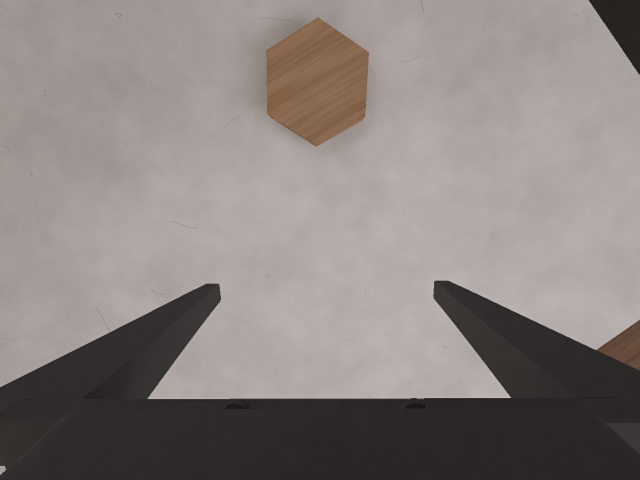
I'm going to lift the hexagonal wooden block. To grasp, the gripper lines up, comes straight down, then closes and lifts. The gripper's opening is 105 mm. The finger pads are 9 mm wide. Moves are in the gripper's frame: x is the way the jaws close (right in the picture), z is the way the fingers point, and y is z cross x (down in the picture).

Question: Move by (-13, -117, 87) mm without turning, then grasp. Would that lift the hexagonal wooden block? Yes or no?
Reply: Yes

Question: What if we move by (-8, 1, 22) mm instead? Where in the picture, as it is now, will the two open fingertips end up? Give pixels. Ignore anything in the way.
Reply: (220, 277) and (403, 275)

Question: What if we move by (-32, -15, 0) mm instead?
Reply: (151, 264) and (367, 261)

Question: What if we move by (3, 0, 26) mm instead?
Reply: (240, 273) and (421, 270)

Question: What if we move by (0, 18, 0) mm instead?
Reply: (223, 324) and (431, 322)
